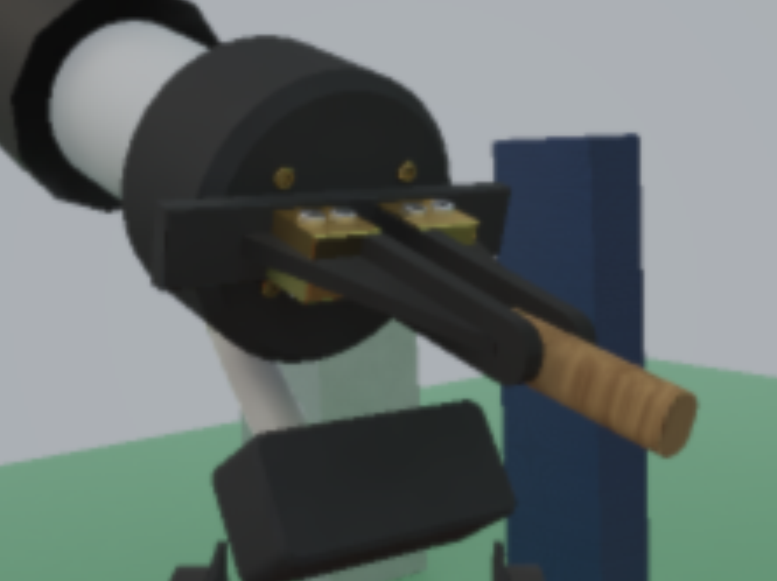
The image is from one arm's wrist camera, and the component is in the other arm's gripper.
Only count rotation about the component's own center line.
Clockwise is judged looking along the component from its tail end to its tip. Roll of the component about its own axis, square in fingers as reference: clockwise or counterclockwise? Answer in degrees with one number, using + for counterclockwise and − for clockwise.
+8
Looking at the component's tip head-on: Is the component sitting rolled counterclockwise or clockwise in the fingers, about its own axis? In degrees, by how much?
8° clockwise
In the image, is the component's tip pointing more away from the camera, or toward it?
toward
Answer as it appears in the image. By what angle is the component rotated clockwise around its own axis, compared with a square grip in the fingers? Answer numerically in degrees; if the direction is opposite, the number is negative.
+8
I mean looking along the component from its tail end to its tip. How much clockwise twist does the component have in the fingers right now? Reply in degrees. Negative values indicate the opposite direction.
-8
